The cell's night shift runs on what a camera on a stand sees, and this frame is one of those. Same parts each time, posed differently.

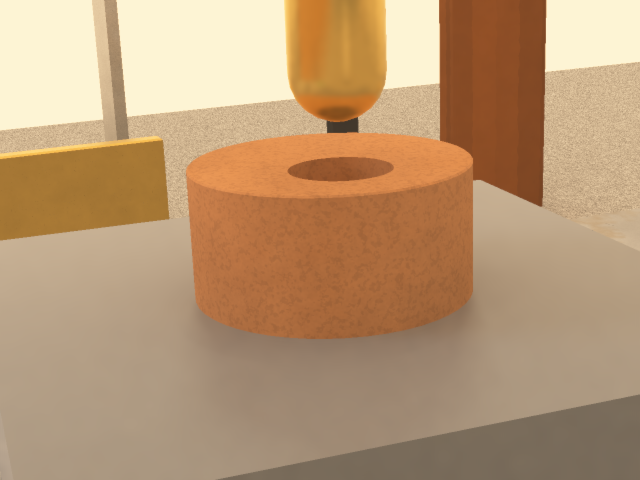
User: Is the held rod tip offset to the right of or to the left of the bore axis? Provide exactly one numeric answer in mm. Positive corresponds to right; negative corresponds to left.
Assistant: -0.1
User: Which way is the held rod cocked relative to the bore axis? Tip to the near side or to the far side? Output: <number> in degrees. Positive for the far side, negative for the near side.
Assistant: 0
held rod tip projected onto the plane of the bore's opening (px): (340,168)
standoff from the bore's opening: 11.5 mm

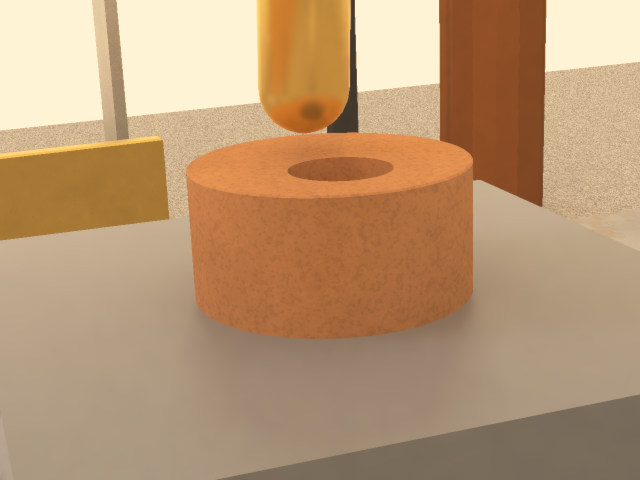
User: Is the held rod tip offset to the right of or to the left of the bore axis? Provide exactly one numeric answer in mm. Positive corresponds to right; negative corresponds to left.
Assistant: -8.6
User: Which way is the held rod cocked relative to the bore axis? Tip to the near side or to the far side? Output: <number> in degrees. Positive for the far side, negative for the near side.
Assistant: 1
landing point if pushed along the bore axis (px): (304,151)
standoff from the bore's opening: 5.1 mm
